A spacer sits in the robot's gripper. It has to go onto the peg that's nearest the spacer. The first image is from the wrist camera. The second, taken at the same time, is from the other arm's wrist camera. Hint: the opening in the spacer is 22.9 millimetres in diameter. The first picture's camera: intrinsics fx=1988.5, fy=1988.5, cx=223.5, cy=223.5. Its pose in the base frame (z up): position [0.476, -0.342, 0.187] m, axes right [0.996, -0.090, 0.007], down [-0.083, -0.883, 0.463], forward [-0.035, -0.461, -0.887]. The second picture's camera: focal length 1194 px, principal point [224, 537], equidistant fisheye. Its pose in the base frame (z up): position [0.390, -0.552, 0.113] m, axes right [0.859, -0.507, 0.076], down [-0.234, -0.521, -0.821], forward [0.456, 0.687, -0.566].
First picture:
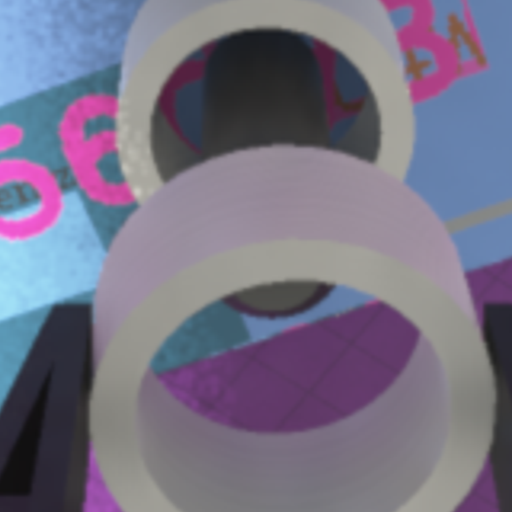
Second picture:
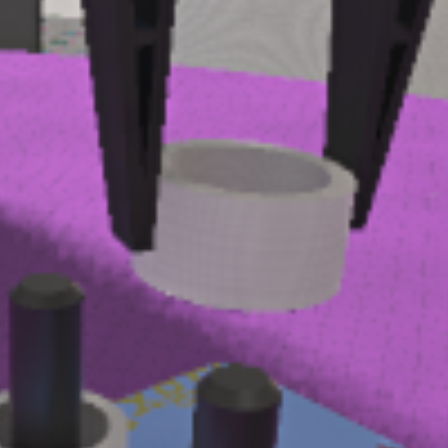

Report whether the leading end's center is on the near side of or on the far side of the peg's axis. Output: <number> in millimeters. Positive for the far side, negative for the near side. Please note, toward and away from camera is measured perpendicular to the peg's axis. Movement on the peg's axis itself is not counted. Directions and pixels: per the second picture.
3.6
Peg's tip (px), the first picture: [273, 268]
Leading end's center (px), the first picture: [280, 312]
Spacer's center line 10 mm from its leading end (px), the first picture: [288, 379]
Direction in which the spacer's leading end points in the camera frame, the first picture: [-0.04, -0.46, 0.89]
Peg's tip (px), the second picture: [240, 376]
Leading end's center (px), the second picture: [236, 271]
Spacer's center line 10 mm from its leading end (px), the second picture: [244, 204]
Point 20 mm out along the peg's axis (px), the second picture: [252, 246]
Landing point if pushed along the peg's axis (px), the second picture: [228, 364]
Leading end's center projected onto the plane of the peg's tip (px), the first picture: [274, 226]
